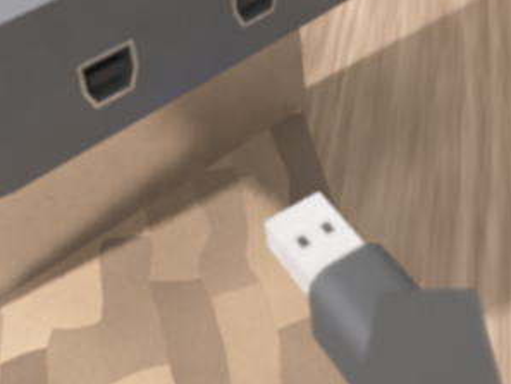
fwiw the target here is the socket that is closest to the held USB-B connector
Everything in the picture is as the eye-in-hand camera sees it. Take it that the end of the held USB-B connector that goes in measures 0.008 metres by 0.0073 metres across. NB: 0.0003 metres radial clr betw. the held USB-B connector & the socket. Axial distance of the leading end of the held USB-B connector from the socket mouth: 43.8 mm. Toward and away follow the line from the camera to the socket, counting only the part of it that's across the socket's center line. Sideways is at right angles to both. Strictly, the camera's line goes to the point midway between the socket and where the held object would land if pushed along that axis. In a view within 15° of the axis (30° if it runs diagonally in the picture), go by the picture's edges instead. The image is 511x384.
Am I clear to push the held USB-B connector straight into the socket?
Not yet. Swing the held USB-B connector's tail end 9.0° up in the image and 3.1° away from the camera, pivoting on its tip. Then slide it straight in.
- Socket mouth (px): (110, 75)
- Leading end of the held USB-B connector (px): (293, 225)
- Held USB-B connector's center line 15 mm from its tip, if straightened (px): (375, 292)
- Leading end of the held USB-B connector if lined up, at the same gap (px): (293, 225)
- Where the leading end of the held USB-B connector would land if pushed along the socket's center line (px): (109, 75)
